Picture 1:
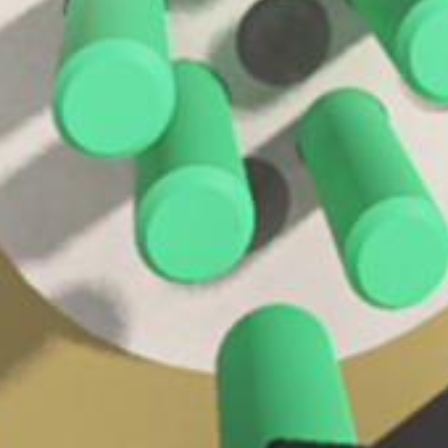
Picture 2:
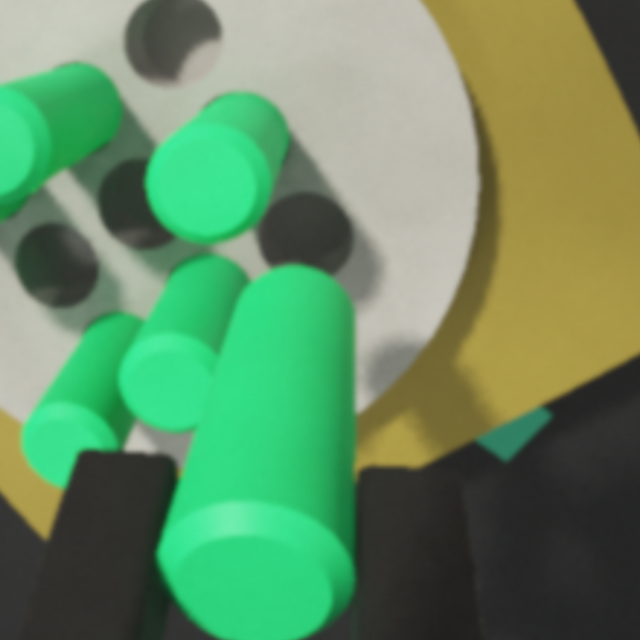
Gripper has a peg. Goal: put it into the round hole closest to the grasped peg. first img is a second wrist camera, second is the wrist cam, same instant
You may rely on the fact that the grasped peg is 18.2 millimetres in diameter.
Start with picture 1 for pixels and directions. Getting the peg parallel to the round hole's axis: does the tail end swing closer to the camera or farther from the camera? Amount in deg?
farther, 2°
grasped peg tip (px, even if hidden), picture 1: (273, 354)
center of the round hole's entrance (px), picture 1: (242, 205)
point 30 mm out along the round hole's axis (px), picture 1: (263, 306)
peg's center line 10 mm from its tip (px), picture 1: (280, 402)
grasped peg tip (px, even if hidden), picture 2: (296, 317)
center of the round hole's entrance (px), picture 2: (305, 238)
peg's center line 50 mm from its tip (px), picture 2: (260, 539)
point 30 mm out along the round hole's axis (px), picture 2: (298, 291)
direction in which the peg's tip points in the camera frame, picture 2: [0.01, -0.53, 0.85]
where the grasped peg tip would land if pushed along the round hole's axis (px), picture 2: (306, 239)
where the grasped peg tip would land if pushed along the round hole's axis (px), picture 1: (241, 206)
